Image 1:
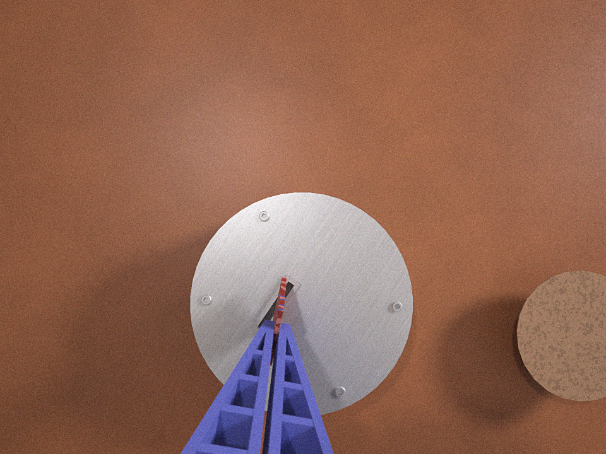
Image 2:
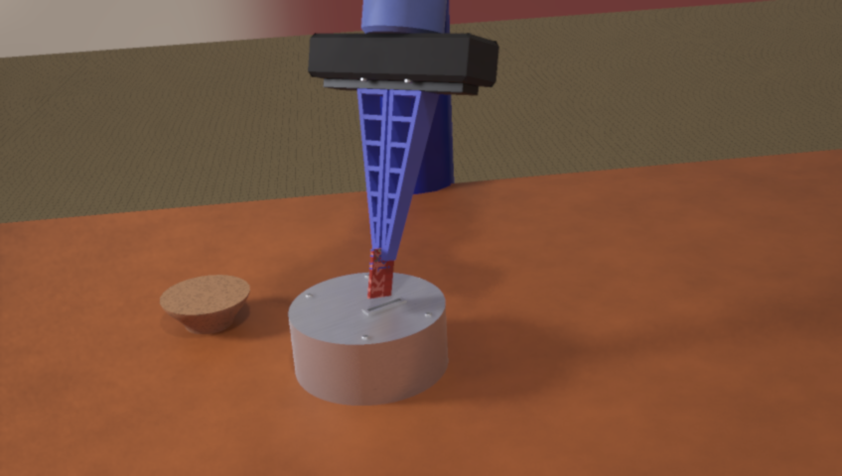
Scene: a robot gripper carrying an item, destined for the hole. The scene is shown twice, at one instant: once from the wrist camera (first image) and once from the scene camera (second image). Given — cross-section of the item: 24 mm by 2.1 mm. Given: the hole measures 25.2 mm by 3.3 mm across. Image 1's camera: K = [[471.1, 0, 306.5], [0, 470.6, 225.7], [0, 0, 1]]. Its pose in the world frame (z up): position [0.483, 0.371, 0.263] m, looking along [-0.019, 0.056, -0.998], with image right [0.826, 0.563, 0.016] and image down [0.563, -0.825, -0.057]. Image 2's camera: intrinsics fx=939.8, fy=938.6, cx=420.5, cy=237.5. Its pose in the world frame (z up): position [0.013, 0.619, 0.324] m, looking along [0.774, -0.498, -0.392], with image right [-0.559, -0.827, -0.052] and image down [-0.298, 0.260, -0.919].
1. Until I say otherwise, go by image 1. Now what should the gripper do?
Tilt the item's rear end 20° toward the top of the picture, pivoting on its leading end. Twist it 22° clockwise, as seen from its rear end. Move the item 2 mm left and 3 mm toward the bottom of the picture. Then push it straight in.
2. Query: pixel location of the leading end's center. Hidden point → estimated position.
(279, 301)
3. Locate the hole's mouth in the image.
(275, 306)
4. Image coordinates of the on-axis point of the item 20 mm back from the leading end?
(276, 323)
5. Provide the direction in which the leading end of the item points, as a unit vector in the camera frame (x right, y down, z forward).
[-0.01, -0.28, 0.96]
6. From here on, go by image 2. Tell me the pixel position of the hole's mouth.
(384, 304)
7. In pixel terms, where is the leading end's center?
(379, 297)
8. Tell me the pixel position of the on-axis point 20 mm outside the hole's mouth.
(382, 277)
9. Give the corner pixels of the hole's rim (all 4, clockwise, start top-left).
(366, 309), (399, 298), (402, 299), (369, 311)
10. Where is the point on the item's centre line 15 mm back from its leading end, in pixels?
(381, 274)
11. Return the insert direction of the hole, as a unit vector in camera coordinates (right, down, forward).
[0.05, 0.92, 0.39]
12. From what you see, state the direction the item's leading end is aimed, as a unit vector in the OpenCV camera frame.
[-0.08, 0.99, 0.09]
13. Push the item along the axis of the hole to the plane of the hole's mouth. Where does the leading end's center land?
(380, 306)
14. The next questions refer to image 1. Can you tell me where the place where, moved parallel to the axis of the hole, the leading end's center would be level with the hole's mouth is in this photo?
(279, 300)
